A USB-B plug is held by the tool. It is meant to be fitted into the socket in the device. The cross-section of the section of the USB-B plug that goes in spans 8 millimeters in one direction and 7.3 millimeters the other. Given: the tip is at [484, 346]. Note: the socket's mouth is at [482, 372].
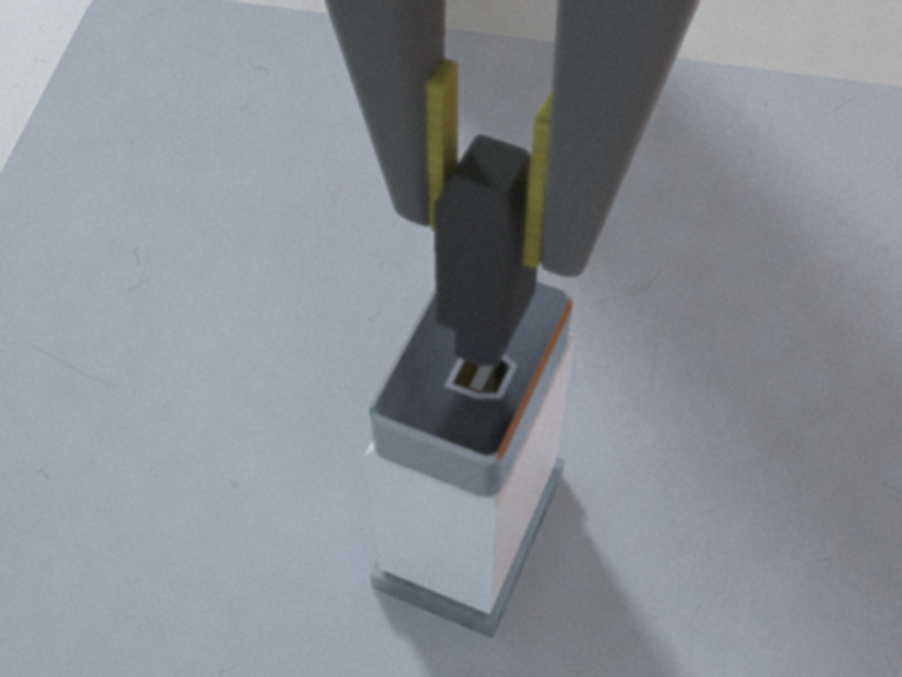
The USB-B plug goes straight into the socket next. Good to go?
Yes. It's lined up and straight, so push it straight in.

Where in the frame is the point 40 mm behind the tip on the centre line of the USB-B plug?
[490, 193]

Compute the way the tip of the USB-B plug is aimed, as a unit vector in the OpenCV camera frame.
[0.00, 0.55, 0.84]

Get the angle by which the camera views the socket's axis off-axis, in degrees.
32 degrees

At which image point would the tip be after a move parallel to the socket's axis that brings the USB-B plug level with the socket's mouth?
[483, 372]

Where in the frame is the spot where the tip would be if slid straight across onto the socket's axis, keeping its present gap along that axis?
[483, 346]
